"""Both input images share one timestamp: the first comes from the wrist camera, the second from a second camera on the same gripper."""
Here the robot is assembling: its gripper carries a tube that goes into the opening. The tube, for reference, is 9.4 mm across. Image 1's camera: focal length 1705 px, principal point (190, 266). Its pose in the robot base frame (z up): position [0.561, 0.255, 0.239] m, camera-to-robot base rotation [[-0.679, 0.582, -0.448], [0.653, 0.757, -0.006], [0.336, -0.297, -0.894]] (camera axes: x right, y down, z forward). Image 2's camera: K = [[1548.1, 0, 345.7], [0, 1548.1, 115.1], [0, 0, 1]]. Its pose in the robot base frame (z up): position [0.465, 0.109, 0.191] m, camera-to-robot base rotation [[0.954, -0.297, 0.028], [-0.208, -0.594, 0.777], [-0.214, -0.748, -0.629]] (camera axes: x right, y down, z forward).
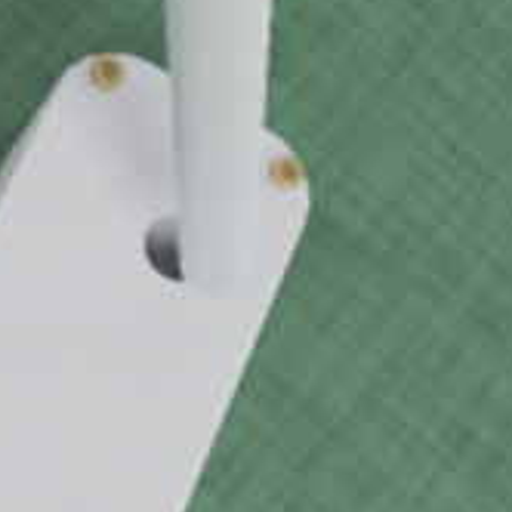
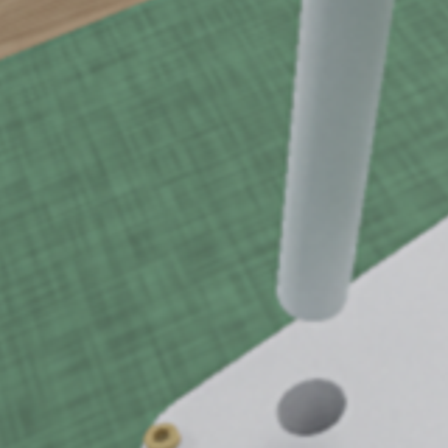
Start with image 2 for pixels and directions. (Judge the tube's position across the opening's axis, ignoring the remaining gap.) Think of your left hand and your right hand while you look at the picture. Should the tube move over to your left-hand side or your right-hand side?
It should move over to the left-hand side.
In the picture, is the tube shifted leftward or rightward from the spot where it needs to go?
It's shifted rightward.
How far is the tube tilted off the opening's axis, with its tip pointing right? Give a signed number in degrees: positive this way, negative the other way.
-13
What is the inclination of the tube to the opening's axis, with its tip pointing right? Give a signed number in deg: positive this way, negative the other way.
-13
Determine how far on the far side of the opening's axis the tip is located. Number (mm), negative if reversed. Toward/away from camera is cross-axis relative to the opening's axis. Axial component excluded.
4.8
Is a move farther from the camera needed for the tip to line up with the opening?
no
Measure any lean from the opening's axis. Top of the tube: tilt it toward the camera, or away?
Away
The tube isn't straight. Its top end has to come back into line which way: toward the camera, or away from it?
away
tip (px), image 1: (217, 262)
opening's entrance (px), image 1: (177, 247)
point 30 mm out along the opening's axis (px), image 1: (257, 172)
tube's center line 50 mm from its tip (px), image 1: (217, 97)
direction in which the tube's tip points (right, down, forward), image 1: [0.01, 0.33, 0.94]
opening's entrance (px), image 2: (311, 406)
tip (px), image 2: (313, 291)
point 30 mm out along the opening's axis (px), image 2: (256, 255)
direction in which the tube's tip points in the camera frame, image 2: [-0.08, 0.62, 0.78]
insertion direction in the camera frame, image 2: [0.21, 0.75, 0.63]
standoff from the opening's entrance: 15.9 mm
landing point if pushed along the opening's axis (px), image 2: (338, 368)
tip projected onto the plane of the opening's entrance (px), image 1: (176, 297)
